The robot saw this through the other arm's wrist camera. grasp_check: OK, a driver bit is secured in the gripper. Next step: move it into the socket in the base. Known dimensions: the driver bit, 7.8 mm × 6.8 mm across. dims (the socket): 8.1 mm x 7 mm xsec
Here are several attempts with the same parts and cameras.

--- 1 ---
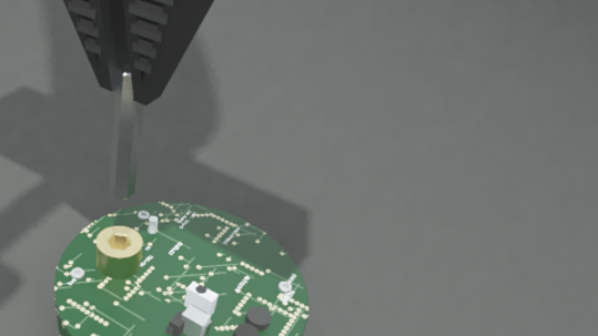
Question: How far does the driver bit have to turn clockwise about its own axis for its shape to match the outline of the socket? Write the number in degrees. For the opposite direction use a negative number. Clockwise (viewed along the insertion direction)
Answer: 0.0
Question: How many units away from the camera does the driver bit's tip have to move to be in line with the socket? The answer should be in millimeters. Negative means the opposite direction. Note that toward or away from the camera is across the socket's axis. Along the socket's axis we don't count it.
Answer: 2
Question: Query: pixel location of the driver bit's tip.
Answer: (121, 192)
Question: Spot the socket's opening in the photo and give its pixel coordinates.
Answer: (119, 241)

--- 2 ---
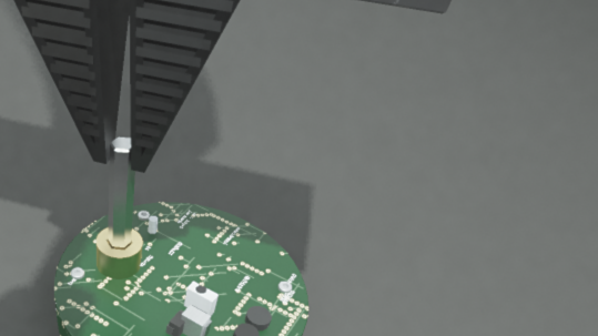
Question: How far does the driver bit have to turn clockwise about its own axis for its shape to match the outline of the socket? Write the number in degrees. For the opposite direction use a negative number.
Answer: 0.0
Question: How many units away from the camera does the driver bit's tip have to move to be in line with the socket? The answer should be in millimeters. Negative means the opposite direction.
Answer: 0
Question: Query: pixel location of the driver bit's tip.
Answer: (119, 241)
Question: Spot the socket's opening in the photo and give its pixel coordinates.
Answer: (119, 241)

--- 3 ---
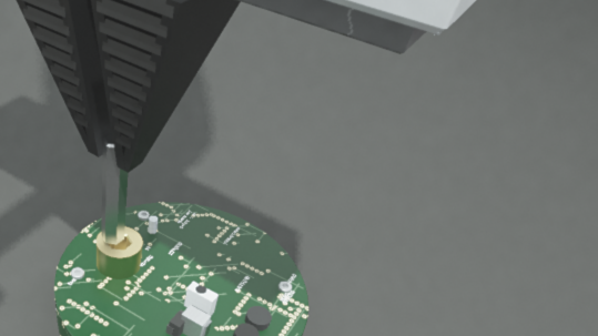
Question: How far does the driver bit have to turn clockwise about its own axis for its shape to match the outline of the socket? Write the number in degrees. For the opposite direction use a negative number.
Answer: -4.2
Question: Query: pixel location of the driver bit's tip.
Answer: (112, 237)
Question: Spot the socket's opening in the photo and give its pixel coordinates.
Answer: (119, 241)

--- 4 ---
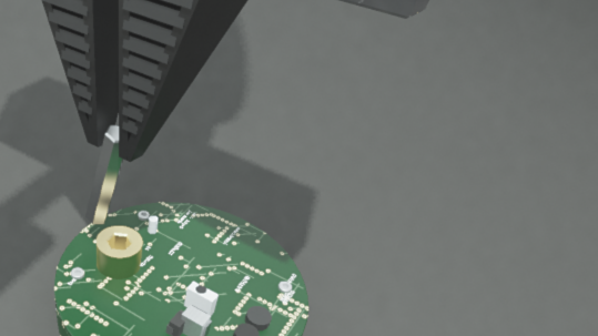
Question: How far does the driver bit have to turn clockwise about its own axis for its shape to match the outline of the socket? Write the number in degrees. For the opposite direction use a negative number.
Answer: 21.7
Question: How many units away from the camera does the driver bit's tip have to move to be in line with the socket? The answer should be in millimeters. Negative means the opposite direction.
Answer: -11
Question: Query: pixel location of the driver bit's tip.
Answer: (95, 217)
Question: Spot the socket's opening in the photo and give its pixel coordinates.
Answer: (119, 241)

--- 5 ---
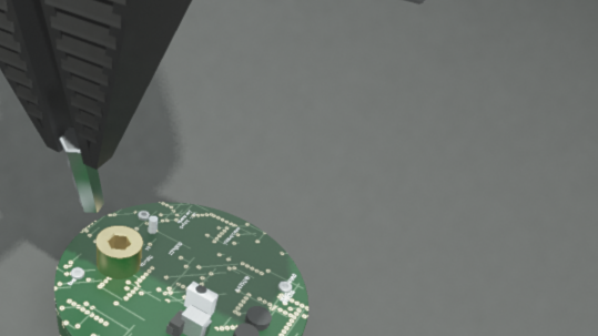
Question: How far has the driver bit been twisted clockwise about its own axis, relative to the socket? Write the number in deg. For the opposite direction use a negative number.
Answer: -1.4
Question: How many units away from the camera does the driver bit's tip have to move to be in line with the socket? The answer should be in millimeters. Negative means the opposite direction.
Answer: 1
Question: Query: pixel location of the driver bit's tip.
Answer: (92, 202)
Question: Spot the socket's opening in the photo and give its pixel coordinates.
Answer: (119, 241)

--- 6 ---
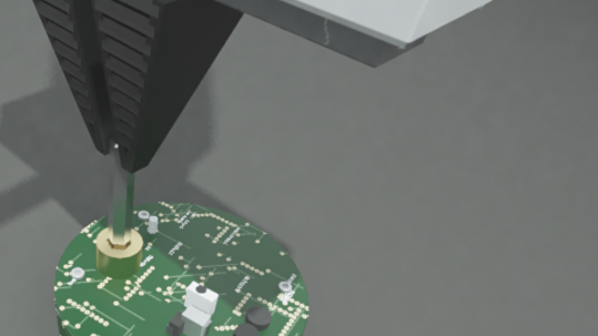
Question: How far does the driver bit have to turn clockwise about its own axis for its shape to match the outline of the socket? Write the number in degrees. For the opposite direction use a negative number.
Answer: 0.0
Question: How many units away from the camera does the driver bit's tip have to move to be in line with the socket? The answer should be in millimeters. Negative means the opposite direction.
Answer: 0
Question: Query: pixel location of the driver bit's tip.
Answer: (119, 238)
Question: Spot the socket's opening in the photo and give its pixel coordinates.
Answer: (119, 241)

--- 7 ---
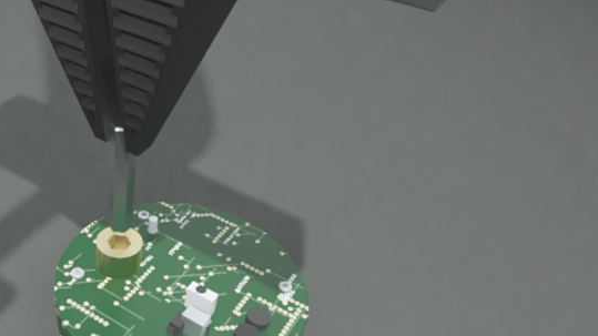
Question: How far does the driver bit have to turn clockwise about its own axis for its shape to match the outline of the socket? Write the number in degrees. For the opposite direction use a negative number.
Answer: 0.0
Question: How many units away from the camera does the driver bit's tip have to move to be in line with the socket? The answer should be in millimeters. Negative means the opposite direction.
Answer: 0
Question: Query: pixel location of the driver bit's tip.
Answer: (120, 226)
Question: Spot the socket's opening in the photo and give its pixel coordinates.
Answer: (119, 241)

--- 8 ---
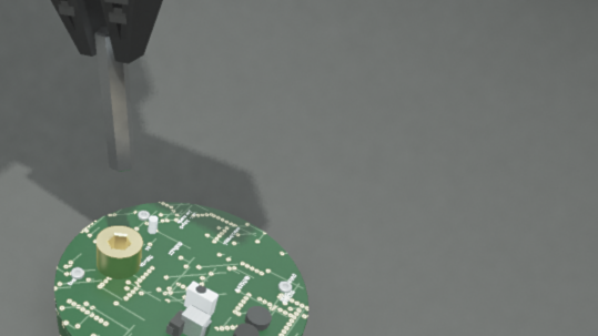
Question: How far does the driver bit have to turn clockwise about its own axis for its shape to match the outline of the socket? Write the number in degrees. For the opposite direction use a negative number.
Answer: 20.2
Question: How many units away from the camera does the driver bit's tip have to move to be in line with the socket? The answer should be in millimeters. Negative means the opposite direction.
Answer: 0
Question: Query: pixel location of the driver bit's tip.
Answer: (122, 166)
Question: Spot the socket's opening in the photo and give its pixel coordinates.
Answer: (119, 241)
